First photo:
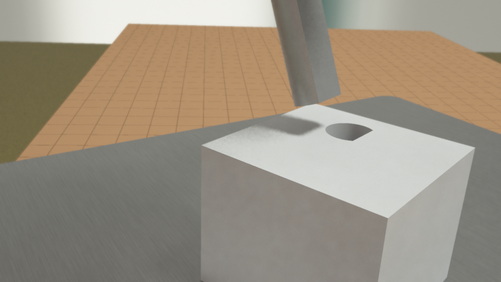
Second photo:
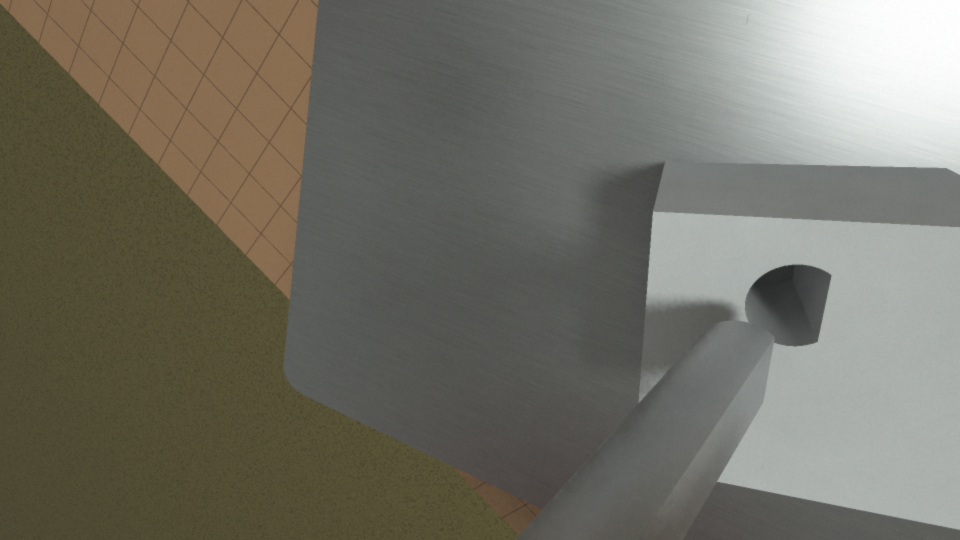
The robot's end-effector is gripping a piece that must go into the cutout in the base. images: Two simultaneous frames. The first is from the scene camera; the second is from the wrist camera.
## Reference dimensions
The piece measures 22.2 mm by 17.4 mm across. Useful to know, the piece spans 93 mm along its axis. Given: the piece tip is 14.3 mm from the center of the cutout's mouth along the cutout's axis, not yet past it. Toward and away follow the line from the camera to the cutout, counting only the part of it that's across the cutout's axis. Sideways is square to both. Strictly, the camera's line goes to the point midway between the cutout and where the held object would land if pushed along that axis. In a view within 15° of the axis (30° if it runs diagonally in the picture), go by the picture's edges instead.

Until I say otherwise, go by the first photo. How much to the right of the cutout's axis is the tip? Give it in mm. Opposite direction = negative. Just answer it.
-16
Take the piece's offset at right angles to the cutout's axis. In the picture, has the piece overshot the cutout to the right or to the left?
It has overshot to the left.
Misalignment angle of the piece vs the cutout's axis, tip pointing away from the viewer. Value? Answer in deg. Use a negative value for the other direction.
-10
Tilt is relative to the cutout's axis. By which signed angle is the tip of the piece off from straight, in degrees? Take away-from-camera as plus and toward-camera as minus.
-10°
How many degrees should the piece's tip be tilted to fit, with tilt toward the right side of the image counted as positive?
-18°
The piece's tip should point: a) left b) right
a
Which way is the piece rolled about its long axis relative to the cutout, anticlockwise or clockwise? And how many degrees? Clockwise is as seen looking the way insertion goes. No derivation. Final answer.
0°
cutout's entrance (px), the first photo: (350, 131)
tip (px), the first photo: (318, 100)
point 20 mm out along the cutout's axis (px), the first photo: (355, 89)
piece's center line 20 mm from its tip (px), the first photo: (309, 56)
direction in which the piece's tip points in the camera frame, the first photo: [0.23, 0.96, 0.16]
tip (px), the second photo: (741, 362)
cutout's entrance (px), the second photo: (794, 306)
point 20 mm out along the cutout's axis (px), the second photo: (808, 344)
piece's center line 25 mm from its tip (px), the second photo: (704, 413)
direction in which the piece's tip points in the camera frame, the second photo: [0.64, -0.32, 0.70]
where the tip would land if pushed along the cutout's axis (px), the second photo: (737, 335)
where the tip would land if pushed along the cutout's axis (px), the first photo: (316, 130)
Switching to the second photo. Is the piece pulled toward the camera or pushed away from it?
pushed
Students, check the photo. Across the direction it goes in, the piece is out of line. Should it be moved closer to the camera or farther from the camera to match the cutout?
Closer
